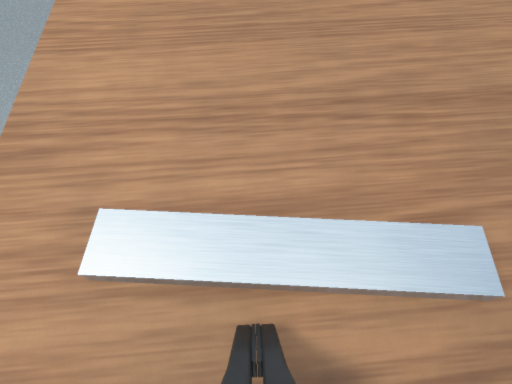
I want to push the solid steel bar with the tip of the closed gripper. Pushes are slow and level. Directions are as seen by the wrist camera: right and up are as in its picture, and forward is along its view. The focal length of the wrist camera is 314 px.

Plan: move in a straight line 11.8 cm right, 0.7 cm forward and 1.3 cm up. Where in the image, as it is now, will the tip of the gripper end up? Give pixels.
(499, 296)

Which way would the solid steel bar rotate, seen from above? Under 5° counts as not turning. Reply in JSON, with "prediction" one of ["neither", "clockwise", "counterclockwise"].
{"prediction": "neither"}
